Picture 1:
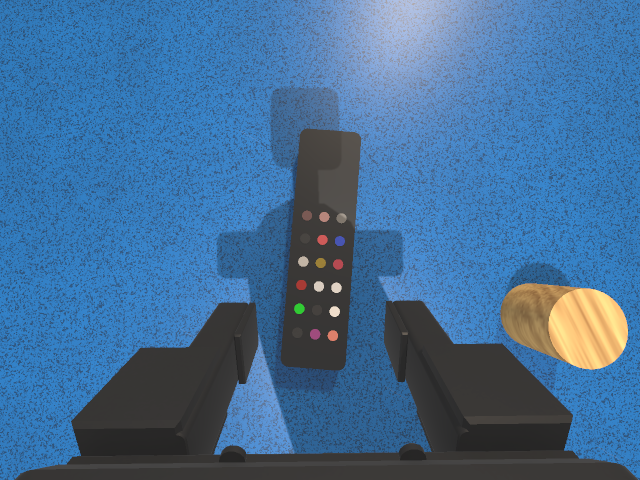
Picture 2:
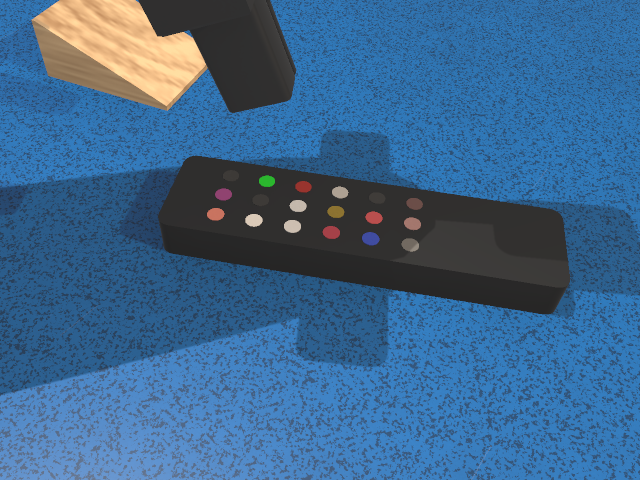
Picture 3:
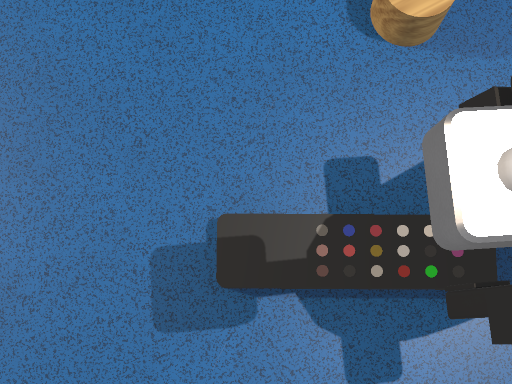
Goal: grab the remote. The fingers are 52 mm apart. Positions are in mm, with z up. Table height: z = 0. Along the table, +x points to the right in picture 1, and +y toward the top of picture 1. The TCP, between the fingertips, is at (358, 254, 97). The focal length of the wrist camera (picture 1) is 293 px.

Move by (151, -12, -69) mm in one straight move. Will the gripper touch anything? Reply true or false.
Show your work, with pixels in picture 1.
Path of the gripper's tip: (321, 322) to (557, 320)
Height above the table: 97 mm to 29 mm
After 118 mm, a finger hits the cylinder at (554, 334).
Answer: true

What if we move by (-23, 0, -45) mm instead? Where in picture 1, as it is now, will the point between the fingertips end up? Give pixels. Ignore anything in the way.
(279, 306)

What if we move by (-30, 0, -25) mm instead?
(260, 312)
